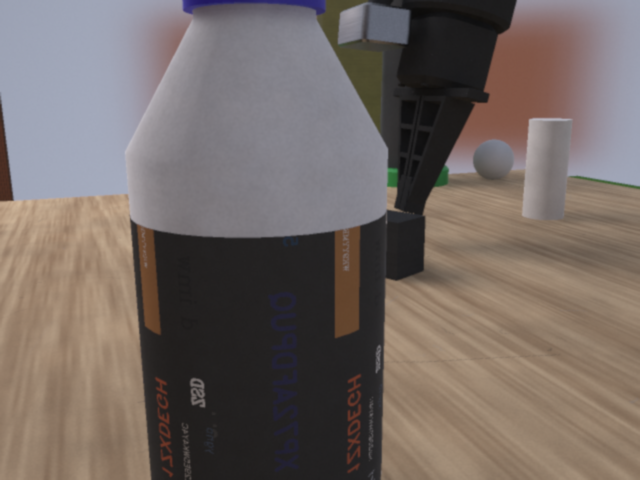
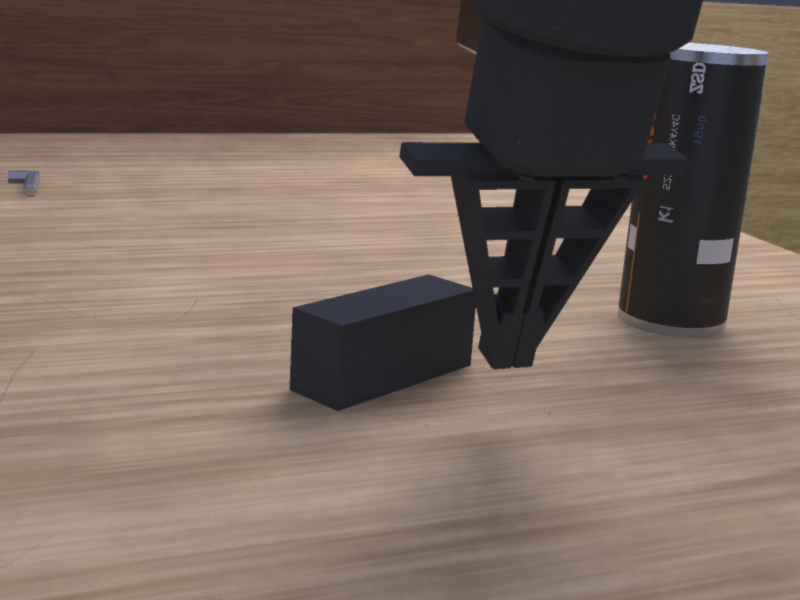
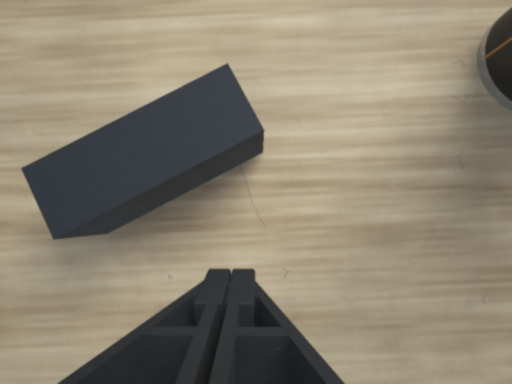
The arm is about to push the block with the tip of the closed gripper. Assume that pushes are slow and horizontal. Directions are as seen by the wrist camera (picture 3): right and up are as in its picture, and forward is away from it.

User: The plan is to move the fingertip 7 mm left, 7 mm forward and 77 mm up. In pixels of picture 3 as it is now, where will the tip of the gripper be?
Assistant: (215, 82)

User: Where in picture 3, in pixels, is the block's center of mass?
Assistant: (159, 159)

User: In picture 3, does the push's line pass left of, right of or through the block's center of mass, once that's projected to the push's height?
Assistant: Right of it

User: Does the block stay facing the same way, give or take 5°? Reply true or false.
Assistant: false
